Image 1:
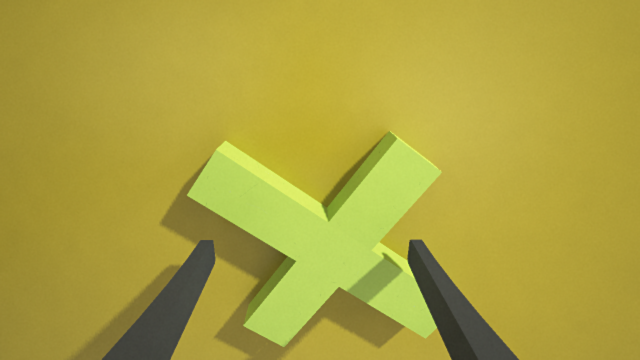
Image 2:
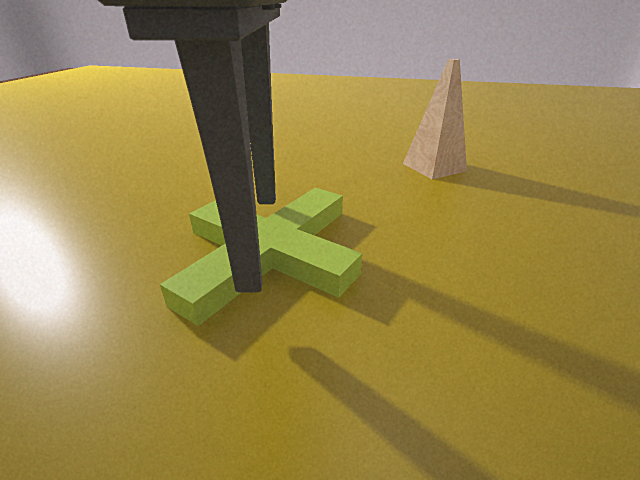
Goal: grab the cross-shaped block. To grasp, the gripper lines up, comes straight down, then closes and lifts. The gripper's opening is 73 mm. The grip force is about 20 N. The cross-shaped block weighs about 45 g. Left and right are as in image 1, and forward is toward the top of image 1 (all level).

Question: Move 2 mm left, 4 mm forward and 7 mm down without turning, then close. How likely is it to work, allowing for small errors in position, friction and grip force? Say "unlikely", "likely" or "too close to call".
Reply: likely
